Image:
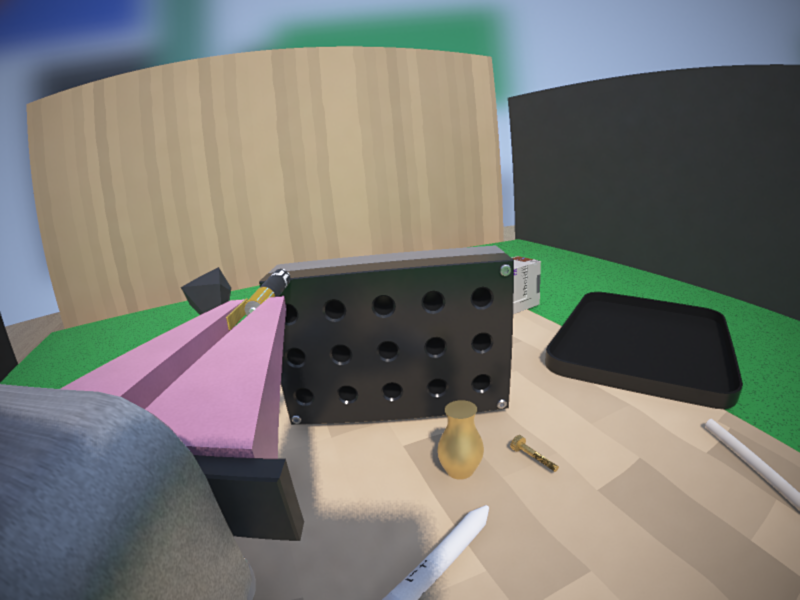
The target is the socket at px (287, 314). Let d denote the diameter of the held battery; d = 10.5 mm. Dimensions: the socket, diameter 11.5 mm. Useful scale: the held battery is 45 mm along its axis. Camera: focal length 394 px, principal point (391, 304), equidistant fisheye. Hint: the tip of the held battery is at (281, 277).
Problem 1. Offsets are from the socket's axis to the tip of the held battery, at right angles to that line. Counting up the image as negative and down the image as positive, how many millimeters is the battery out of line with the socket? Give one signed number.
-22.8 mm
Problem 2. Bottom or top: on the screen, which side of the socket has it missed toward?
top
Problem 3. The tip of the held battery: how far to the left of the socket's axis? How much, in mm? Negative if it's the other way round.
0.7
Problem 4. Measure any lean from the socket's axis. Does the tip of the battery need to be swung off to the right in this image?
No.
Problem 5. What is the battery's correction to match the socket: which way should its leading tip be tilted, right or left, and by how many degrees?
Left, 3 degrees
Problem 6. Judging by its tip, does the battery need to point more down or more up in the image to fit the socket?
down
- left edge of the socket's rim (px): (277, 314)
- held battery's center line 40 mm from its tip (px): (256, 307)
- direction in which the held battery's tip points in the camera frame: [0.05, -0.41, 0.91]
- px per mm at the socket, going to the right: 1.6
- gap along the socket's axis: 1.8 mm
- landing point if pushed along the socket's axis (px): (282, 276)
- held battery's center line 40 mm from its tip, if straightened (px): (259, 300)
